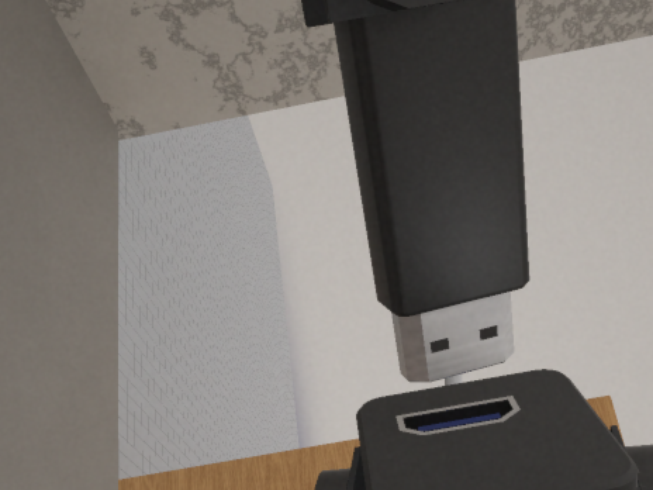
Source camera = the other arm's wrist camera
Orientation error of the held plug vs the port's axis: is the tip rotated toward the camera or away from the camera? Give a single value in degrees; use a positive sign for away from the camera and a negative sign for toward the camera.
-2

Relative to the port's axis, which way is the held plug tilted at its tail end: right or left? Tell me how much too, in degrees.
0°

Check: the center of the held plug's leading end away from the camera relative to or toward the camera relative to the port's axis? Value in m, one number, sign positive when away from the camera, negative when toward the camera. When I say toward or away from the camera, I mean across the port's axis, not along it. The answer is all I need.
-0.005

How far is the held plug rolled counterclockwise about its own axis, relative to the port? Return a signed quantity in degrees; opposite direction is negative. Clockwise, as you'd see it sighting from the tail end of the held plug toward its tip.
12

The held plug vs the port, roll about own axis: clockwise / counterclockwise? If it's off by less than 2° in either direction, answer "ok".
Counterclockwise
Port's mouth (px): (458, 417)
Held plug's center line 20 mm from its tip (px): (442, 194)
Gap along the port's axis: 0.009 m
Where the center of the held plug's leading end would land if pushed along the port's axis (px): (466, 432)
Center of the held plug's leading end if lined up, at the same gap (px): (452, 353)
